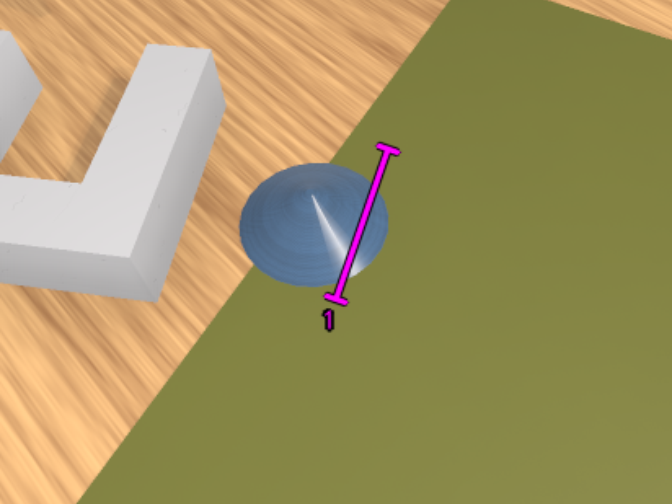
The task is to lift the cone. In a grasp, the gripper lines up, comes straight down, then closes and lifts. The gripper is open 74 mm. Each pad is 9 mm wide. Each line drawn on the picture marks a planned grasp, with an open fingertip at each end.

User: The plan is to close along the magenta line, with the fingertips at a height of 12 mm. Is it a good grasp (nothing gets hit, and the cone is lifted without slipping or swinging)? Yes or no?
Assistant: No
